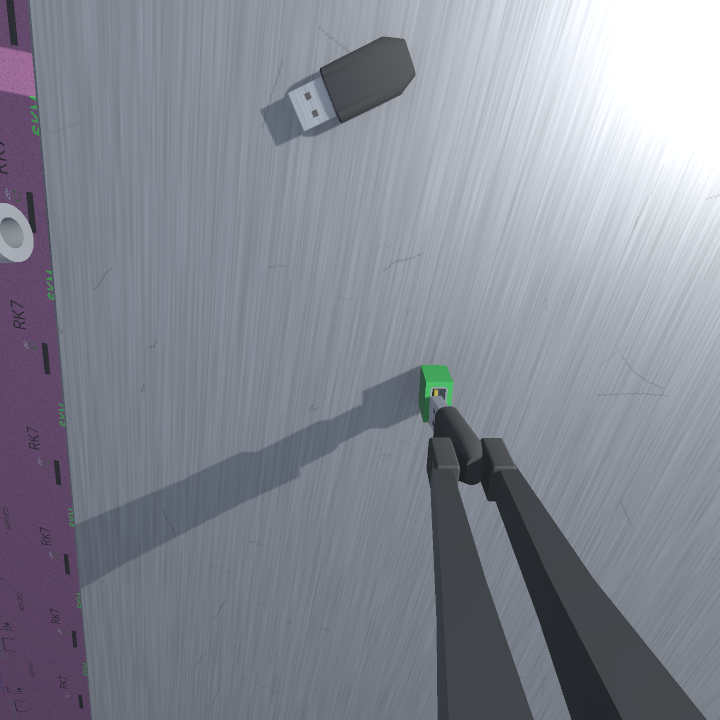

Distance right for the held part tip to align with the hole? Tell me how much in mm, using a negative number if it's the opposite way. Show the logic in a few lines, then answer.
Tip at (434, 409), hole at (438, 402)
Gap along the axis ≈ 1.8 mm
Pushed straight in, it lands at (434, 407)
Its miss has a component of 5.1 px left
Scale that way ≈ 2.56 px/mm
Offset = 5.1 / 2.56 = 2.0 mm
Final answer: +2.0
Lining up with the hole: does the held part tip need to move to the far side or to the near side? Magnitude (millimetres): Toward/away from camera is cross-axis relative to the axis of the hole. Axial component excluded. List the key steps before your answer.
Tip at (434, 409), hole at (438, 402)
Gap along the axis ≈ 1.8 mm
Pushed straight in, it lands at (434, 407)
Its miss has a component of 3.2 px to the far side
Scale that way ≈ 2.21 px/mm
Offset = 3.2 / 2.21 = 1.4 mm
Final answer: near side, 1.4 mm
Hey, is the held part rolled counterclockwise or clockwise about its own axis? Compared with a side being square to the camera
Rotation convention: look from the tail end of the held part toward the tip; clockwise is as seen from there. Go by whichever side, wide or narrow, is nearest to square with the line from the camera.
clockwise
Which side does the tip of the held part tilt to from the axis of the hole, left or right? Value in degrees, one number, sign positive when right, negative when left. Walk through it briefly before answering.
Tip at (434, 409)
30 mm back along its center line: (463, 453)
If it were straight, that would be at (448, 454)
The difference has a component of 14.5 px right
At about 3.05 px/mm, that's 14.5 / 3.05 = 4.8 mm
Its tail end leans asin(4.8 / 30) = 9° that way, so its tip points left
Final answer: -9
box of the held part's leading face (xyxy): [428, 395, 441, 423]
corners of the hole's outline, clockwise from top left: (432, 388), (446, 388), (443, 416), (430, 416)
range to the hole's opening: 18.0 cm
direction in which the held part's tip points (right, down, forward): [-0.17, -0.39, 0.91]
